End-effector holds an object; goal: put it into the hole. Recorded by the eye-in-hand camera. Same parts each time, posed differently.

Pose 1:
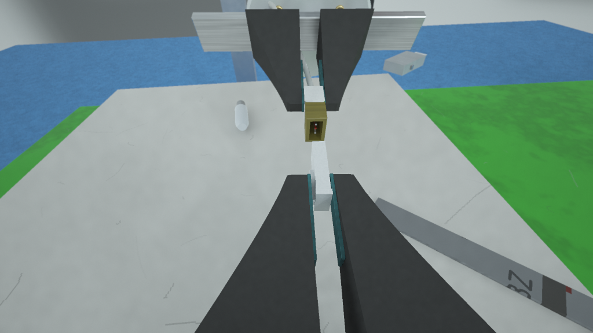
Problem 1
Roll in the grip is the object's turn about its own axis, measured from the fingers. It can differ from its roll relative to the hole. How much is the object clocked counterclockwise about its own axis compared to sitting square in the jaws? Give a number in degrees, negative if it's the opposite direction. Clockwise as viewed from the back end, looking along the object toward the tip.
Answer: 0.0

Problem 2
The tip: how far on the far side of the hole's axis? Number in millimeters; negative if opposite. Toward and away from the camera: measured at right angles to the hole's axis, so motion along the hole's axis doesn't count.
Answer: 0.0

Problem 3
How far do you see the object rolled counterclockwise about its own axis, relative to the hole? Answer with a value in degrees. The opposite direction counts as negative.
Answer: 0.0
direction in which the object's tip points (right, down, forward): [-0.02, -0.80, 0.61]

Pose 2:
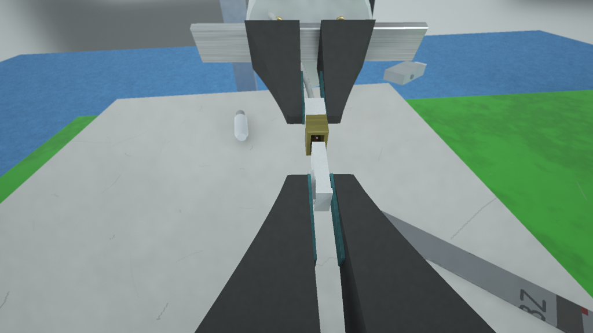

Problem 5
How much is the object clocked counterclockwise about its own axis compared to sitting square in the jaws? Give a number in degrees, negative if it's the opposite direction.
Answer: 0.0

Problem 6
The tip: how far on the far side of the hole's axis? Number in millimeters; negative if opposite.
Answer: 0.0

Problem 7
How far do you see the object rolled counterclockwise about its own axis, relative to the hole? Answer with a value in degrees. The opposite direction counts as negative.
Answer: 0.0
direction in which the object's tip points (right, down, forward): [-0.02, -0.78, 0.63]

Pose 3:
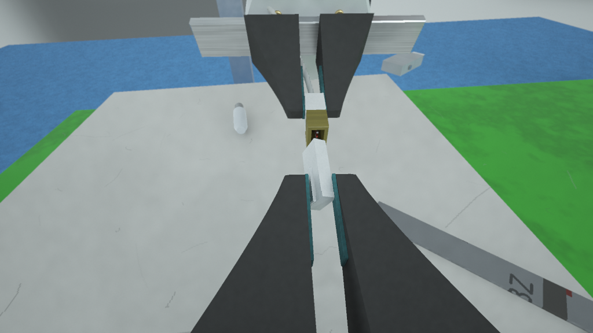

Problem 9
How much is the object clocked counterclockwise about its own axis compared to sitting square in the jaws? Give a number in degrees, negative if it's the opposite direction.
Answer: -23.1

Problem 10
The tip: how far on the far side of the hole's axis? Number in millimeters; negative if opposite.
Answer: -3.8

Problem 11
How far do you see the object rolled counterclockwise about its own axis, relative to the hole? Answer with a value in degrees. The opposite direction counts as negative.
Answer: -22.9
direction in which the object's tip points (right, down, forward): [-0.07, -0.86, 0.51]
